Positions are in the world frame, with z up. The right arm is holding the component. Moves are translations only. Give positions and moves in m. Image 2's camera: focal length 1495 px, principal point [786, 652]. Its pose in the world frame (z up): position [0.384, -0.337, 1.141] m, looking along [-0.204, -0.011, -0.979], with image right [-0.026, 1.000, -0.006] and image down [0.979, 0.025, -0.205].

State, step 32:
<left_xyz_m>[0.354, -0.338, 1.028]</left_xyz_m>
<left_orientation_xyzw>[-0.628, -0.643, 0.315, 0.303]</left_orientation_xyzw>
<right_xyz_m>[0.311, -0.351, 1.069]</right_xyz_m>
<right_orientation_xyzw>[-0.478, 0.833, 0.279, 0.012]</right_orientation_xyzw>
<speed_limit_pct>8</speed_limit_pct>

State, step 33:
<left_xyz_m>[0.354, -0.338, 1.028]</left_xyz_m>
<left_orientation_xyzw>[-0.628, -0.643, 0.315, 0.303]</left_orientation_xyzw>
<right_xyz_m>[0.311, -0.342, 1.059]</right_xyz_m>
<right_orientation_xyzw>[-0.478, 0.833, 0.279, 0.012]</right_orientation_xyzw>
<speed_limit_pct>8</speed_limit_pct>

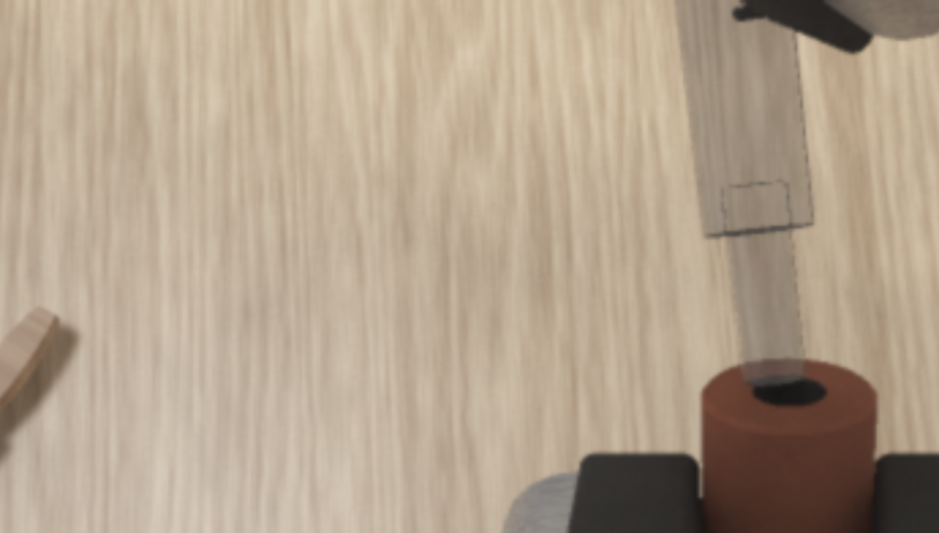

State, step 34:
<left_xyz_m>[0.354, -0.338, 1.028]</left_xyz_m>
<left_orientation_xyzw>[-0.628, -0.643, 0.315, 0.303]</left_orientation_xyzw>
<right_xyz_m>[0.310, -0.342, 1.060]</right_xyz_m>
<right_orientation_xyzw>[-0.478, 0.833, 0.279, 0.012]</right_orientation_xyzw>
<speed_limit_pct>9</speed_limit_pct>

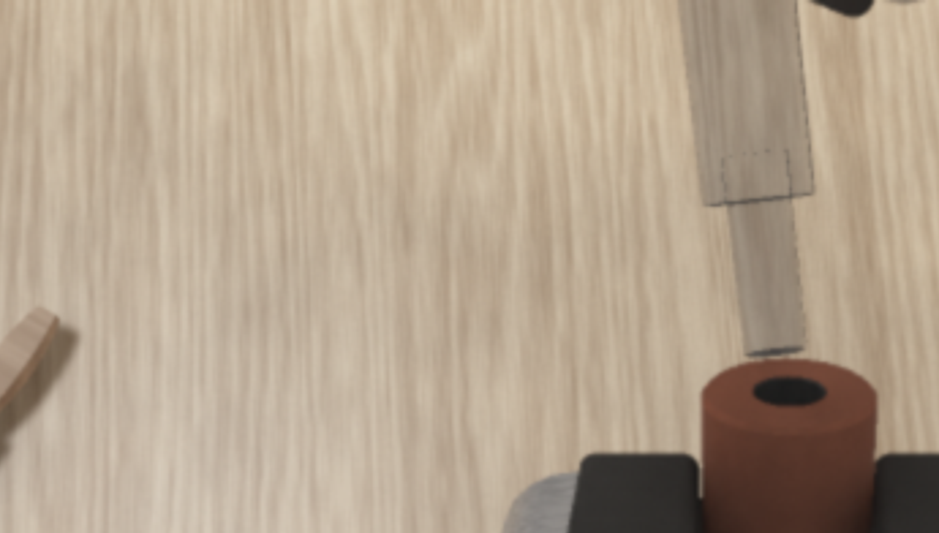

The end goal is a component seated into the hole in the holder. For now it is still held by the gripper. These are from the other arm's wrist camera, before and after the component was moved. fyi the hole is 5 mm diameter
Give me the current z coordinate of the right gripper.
1.060
